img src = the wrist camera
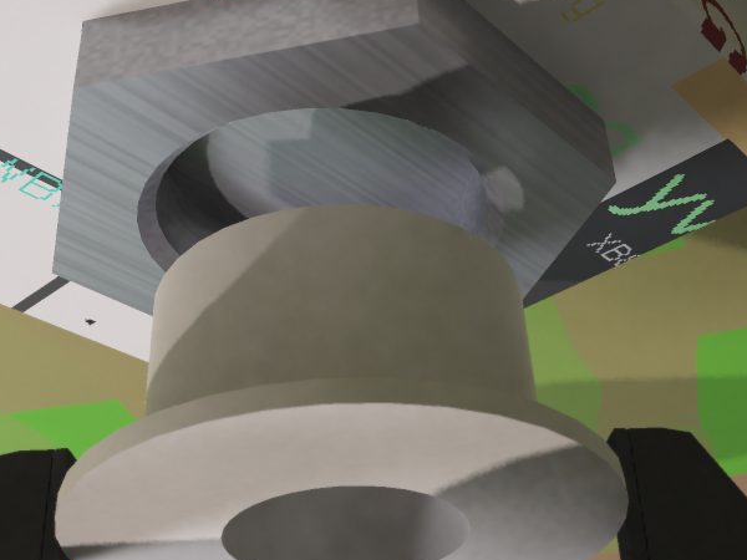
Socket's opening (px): (323, 229)
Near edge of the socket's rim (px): (320, 120)
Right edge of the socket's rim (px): (487, 226)
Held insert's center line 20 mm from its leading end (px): (345, 511)
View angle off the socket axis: 55 deg
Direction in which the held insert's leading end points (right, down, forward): [-0.06, -0.82, 0.58]
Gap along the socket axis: 14.2 mm
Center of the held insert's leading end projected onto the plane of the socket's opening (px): (337, 201)
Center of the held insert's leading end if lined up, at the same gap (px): (324, 343)
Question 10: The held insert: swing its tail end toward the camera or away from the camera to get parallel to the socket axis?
Away
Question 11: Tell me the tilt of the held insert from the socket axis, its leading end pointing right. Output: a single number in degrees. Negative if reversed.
0
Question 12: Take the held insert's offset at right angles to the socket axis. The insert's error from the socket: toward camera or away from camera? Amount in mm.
Toward camera, 5.0 mm.
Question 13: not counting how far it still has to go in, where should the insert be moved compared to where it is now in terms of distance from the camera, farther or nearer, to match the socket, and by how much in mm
farther, 5.0 mm
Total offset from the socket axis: 5.2 mm
